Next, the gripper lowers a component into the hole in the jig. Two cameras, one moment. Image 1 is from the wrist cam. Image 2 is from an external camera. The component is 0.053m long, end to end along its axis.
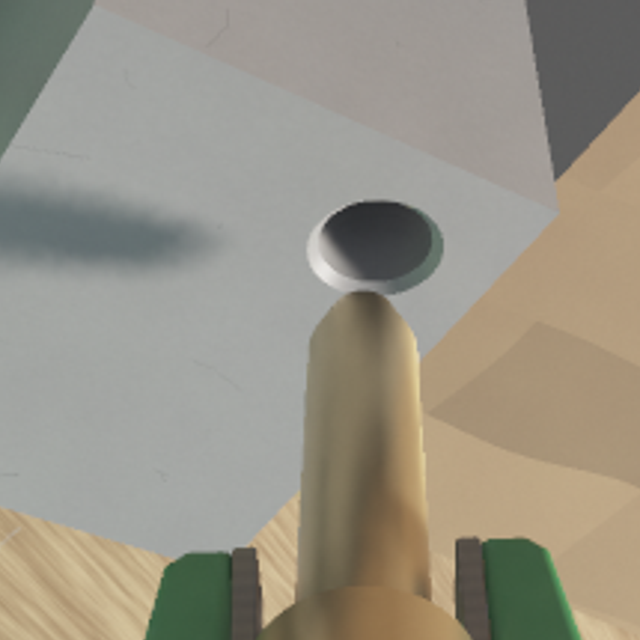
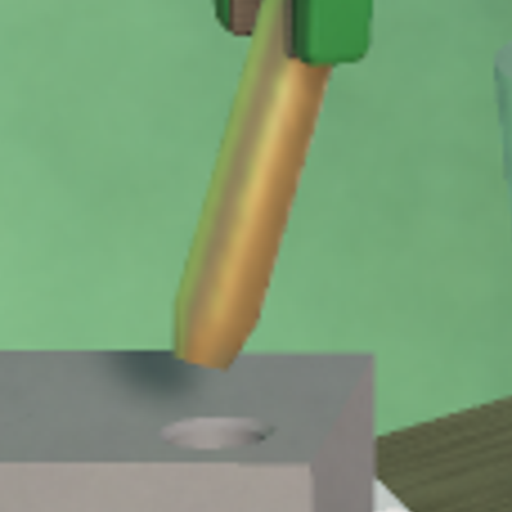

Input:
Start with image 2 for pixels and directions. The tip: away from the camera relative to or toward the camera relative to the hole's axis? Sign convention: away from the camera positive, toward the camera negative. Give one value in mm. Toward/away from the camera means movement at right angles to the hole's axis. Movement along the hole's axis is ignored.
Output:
0.9
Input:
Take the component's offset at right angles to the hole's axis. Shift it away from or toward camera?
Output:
Toward
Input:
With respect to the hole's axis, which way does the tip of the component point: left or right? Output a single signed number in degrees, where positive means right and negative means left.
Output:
-16.8
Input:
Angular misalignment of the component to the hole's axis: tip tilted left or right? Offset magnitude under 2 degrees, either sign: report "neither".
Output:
Left
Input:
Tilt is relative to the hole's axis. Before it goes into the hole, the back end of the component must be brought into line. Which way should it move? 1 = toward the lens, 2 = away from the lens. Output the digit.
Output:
1
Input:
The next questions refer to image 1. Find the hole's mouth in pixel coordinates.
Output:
(375, 249)
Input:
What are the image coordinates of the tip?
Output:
(362, 320)
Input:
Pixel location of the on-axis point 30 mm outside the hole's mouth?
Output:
(392, 529)
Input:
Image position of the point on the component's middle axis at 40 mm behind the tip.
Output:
(363, 617)
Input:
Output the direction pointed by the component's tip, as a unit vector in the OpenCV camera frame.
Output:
[-0.03, -0.49, 0.87]
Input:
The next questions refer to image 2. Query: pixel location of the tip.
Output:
(201, 362)
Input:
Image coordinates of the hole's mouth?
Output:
(216, 432)
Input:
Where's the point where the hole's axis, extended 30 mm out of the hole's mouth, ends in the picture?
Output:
(213, 153)
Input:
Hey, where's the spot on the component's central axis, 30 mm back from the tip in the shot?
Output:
(282, 87)
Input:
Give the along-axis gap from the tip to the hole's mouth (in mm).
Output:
7.4 mm
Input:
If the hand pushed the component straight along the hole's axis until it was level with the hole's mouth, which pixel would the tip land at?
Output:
(201, 430)
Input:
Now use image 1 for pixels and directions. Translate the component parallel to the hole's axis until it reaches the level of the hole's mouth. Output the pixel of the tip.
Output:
(359, 259)
